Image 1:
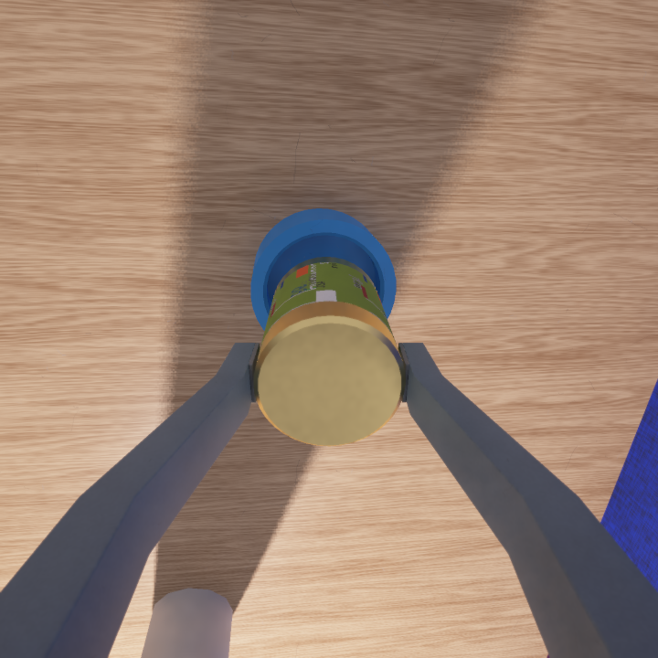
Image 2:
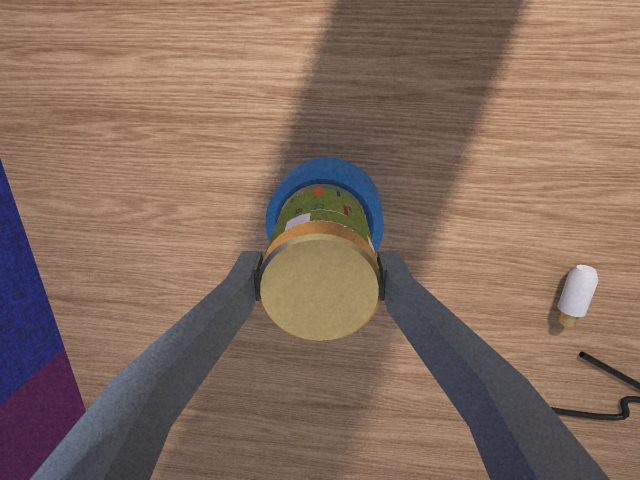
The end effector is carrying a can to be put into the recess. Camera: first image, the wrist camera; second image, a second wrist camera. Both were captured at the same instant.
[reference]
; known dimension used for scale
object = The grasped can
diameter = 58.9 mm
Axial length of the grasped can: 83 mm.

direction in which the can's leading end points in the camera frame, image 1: [-0.02, -0.42, 0.91]
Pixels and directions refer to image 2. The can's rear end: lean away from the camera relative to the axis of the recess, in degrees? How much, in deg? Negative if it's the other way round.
-1
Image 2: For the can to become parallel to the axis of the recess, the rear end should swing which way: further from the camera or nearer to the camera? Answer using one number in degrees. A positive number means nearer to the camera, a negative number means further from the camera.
-1
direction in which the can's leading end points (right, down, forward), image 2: [0.02, -0.42, 0.91]
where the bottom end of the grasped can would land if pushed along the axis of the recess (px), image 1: (324,301)
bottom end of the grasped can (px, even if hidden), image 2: (322,225)
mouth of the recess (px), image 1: (324,293)
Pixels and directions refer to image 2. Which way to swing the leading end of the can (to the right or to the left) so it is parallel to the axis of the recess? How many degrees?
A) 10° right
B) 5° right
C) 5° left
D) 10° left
B
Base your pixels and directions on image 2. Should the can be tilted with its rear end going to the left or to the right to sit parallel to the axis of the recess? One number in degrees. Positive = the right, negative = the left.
-5
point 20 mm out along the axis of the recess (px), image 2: (320,239)
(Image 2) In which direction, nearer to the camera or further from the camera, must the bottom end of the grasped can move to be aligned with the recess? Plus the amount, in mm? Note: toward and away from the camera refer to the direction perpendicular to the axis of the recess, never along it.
further, 4.9 mm
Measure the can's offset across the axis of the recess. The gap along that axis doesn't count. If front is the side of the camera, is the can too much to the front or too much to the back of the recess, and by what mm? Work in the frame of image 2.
Too much to the front, 4.9 mm.
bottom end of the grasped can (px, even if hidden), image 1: (326,307)
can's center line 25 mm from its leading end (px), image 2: (321,241)
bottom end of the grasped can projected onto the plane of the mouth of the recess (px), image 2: (323,220)
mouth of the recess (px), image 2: (323,227)
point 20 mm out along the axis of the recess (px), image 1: (328,306)
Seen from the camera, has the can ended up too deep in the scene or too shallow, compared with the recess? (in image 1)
Too deep
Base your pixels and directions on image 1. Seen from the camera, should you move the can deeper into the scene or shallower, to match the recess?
Shallower
